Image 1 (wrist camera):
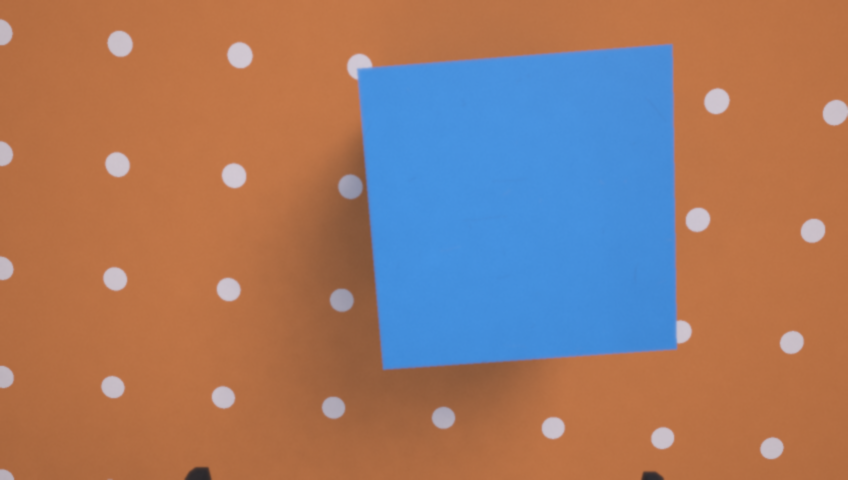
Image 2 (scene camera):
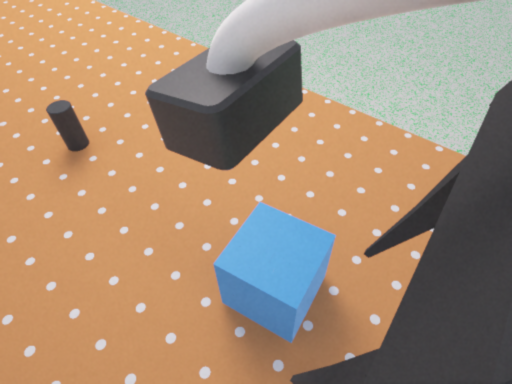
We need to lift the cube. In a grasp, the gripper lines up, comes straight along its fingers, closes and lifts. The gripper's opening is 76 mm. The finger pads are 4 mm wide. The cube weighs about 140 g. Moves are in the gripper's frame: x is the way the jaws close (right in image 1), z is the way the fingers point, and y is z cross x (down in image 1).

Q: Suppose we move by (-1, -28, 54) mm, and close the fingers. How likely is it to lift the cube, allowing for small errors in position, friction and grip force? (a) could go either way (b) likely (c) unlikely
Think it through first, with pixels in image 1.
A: Open fingertips: (265, 205) and (581, 207)
Their height above the table: 19 mm
Way in: a finger hits the cube at (631, 300).
Answer: c

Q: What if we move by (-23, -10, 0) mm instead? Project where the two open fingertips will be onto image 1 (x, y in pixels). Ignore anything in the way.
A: (64, 429) and (517, 433)

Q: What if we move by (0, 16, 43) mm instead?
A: (279, 375) and (573, 378)

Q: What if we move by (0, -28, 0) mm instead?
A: (177, 345) and (676, 349)

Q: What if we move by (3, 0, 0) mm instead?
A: (227, 473) and (659, 478)
